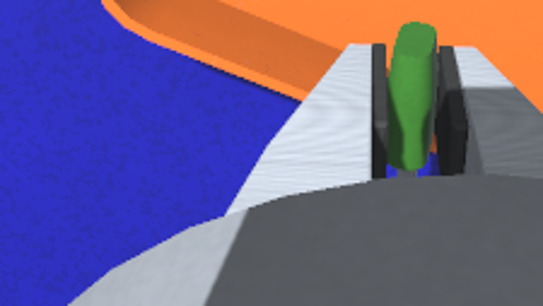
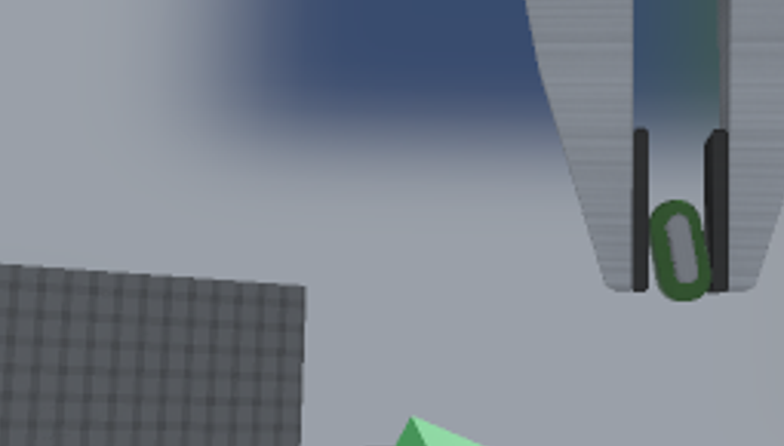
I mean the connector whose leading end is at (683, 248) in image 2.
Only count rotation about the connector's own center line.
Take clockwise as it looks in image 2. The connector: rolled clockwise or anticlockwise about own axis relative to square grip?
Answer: Anticlockwise
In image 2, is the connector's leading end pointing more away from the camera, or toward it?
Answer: Toward
